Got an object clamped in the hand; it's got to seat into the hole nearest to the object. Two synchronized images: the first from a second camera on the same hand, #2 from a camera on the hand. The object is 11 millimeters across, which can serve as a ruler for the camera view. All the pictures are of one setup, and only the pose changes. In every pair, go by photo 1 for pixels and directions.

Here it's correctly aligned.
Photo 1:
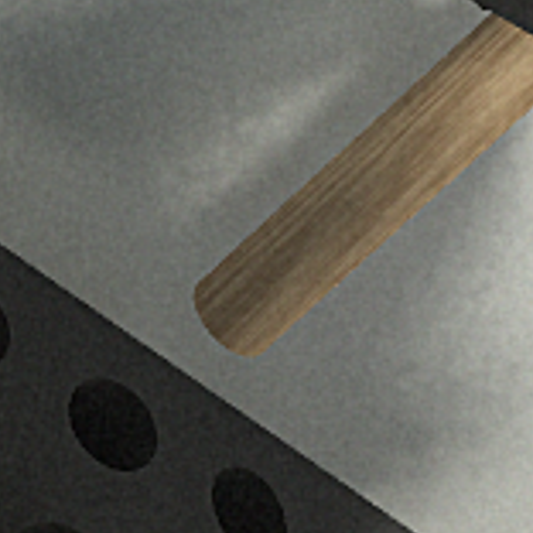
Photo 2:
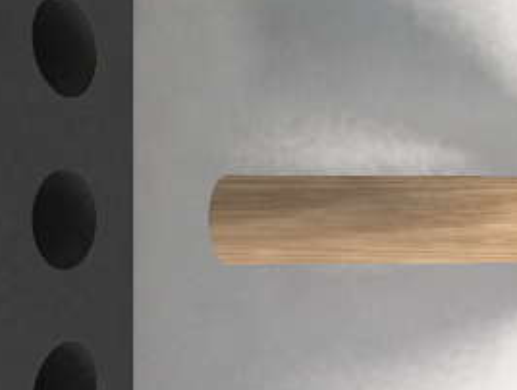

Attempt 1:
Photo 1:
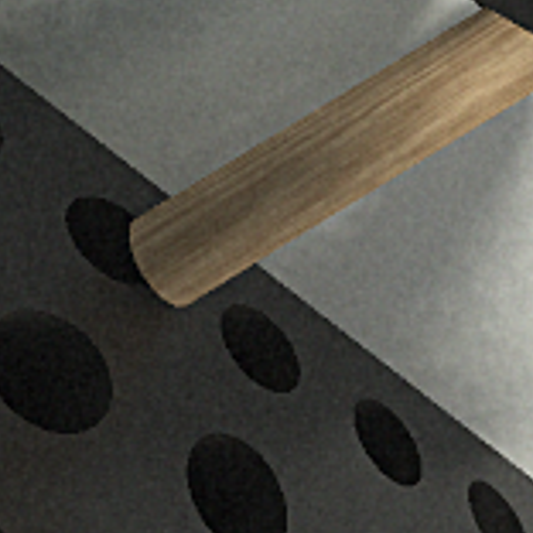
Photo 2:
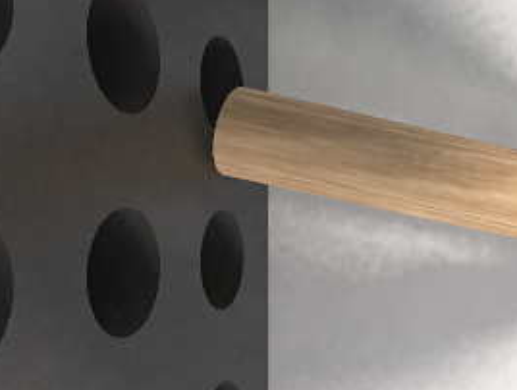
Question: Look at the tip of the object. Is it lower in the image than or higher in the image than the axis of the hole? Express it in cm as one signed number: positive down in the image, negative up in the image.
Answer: 0.5
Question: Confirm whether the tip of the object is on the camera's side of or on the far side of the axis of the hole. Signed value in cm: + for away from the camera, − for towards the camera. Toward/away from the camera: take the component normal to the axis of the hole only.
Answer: 0.1
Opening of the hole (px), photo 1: [115, 239]

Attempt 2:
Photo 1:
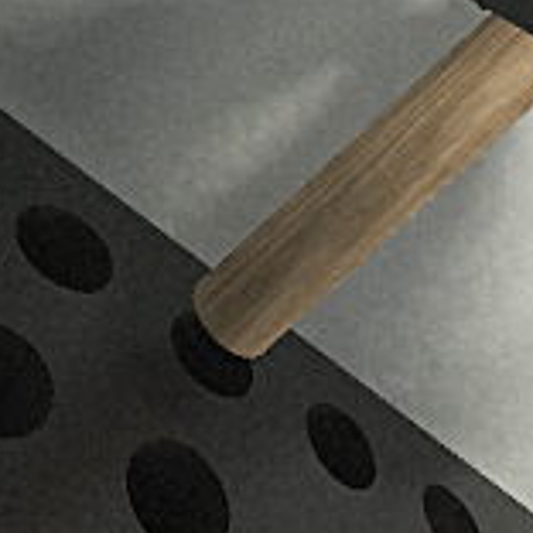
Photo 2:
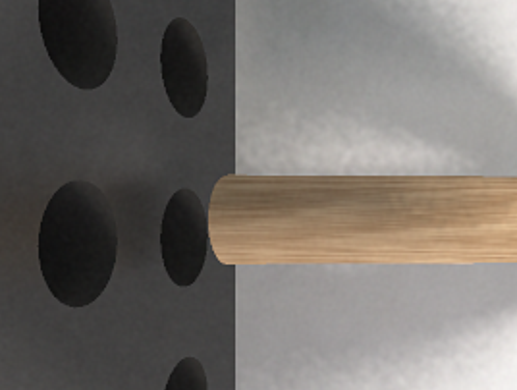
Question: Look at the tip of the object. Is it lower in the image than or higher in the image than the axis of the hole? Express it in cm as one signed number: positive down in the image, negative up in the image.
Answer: -0.2
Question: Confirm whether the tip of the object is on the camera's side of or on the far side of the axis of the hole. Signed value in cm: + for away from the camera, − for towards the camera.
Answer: -0.2
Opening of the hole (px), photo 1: [213, 353]

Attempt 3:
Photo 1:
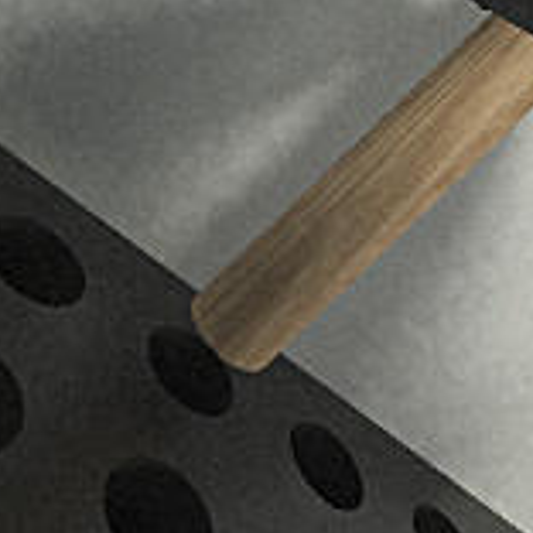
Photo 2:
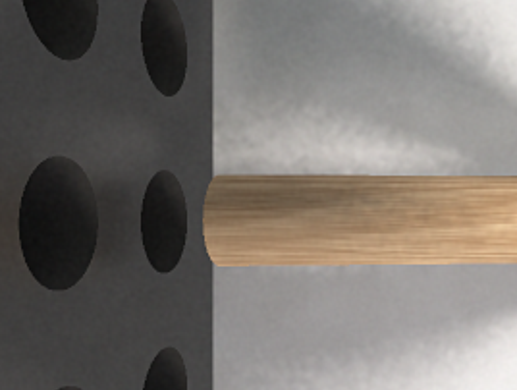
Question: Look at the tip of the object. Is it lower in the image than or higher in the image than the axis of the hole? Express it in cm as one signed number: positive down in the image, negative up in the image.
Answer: 0.0
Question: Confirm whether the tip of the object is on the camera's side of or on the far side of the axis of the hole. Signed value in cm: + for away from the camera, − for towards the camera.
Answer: 0.0
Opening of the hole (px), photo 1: [192, 369]
